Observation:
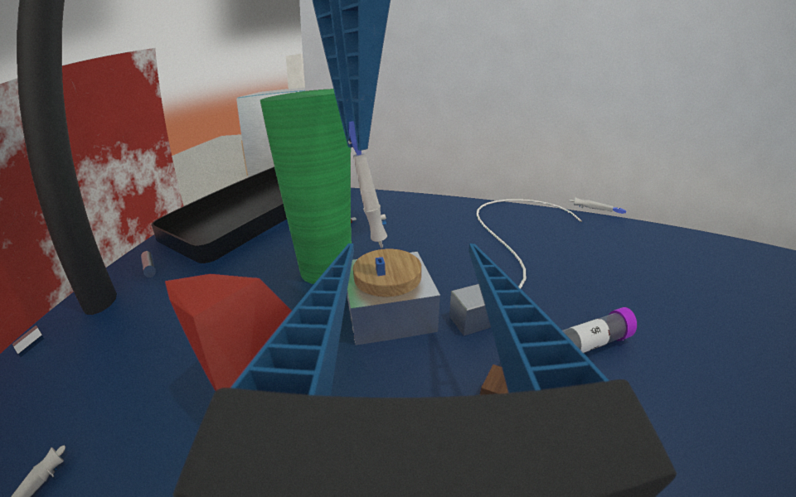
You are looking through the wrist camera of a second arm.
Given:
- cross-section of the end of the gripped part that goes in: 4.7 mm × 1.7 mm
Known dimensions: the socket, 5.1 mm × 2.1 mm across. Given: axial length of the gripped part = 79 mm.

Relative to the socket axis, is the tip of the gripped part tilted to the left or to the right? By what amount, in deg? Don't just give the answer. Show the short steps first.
Tip at (381, 247)
50 mm back along its center line: (363, 171)
If it were straight, that would be at (377, 170)
The difference has a component of 15.0 px to the left
At about 1.78 px/mm, that's 15.0 / 1.78 = 8.4 mm
Its tail end leans asin(8.4 / 50) = 10° that way, so its tip points to the right
Answer: 10° right
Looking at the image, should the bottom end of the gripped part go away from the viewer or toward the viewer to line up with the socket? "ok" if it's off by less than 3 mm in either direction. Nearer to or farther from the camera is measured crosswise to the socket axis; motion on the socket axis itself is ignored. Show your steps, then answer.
Tip at (381, 247), socket at (379, 260)
Gap along the axis ≈ 8.9 mm
Pushed straight in, it lands at (382, 260)
Its miss has a component of 0.3 px away from the viewer
Scale that way ≈ 0.82 px/mm
Offset = 0.3 / 0.82 = 0.4 mm
Answer: ok
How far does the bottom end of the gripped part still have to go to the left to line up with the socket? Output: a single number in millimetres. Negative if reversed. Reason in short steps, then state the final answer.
Tip at (381, 247), socket at (379, 260)
Gap along the axis ≈ 8.9 mm
Pushed straight in, it lands at (382, 260)
Its miss has a component of 2.4 px to the right
Scale that way ≈ 1.59 px/mm
Offset = 2.4 / 1.59 = 1.5 mm
Answer: 1.5
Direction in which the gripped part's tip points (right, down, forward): [0.20, 0.86, 0.46]
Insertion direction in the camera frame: [0.03, 0.87, 0.50]
